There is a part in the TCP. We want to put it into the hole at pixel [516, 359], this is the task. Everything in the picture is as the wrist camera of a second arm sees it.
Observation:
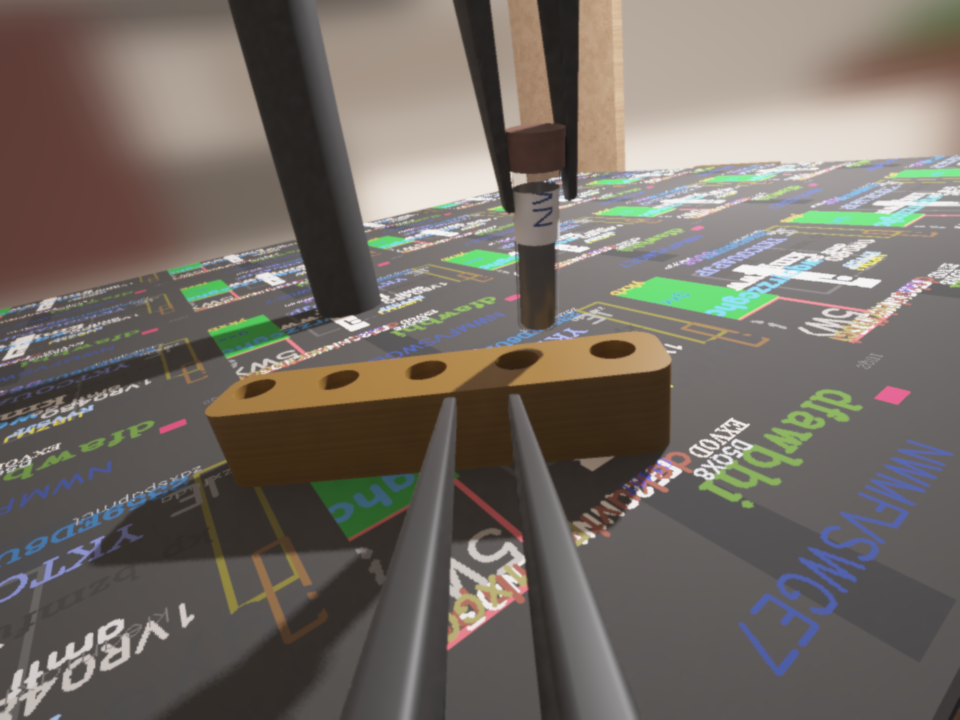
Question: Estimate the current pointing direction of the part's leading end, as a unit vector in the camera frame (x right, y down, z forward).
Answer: [0.08, 0.84, 0.54]
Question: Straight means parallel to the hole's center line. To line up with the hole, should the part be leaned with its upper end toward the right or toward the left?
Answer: Its upper end should be leaned toward the left.
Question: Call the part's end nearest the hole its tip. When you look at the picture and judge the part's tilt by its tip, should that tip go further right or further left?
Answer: The tip should go further right.
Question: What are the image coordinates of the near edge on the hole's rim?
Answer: (517, 369)
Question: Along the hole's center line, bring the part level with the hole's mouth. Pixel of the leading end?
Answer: (540, 344)
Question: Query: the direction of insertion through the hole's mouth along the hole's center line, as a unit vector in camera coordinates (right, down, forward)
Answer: [0.15, 0.90, 0.41]
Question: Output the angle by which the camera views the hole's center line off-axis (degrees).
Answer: 65°
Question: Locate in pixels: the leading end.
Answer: (537, 324)
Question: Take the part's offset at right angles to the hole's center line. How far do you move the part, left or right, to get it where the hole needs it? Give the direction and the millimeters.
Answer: 11 mm left
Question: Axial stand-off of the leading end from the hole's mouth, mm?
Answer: 10 mm
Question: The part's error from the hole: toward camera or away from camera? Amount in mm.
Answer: Away from camera, 14 mm.
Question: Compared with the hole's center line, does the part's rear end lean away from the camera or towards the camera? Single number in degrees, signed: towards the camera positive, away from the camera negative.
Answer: 8
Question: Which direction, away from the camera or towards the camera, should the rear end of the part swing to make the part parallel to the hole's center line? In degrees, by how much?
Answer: away, 8°
